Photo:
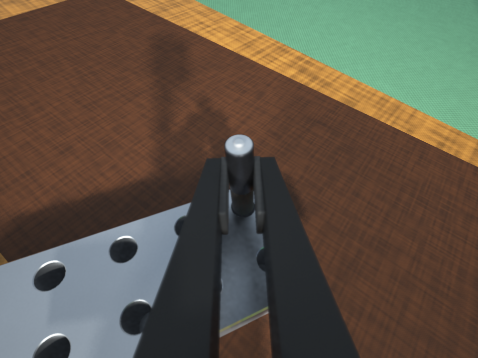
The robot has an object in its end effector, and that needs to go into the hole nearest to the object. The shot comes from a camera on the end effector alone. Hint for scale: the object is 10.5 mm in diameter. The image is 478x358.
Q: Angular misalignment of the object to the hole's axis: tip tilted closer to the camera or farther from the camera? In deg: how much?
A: 1.0° farther

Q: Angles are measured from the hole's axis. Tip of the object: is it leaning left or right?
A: Right.

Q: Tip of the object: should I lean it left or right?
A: Left.

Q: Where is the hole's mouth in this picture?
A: (243, 206)

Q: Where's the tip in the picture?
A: (243, 206)

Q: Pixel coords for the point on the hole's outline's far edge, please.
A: (244, 197)

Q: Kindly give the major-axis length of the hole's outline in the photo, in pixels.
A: 23

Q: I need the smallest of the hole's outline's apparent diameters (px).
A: 20

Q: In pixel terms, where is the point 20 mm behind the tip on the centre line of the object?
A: (241, 183)

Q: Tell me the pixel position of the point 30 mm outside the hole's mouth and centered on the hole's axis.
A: (248, 169)

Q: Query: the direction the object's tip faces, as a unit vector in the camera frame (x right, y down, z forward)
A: [0.04, 0.56, 0.82]

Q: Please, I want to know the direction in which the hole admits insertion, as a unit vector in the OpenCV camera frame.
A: [-0.07, 0.57, 0.82]

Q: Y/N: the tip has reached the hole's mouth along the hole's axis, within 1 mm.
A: yes

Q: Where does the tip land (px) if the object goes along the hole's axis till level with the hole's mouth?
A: (242, 206)

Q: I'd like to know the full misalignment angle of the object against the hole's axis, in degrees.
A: 6.1
